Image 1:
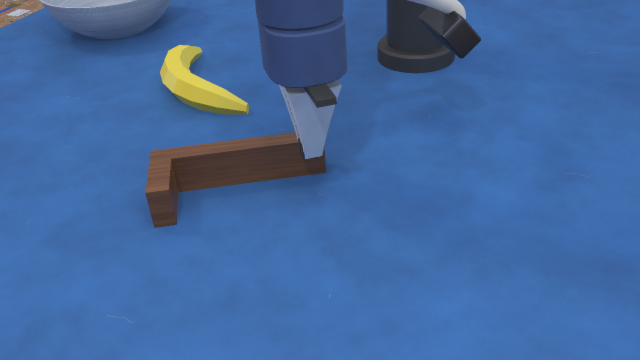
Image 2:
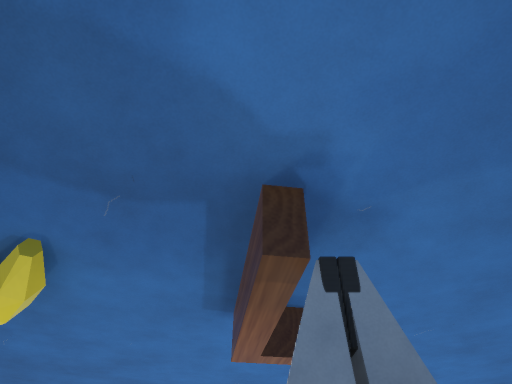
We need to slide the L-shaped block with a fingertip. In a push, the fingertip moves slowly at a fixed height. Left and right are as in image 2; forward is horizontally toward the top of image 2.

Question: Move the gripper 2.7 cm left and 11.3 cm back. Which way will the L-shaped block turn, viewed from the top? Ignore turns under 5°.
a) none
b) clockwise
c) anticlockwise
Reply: a
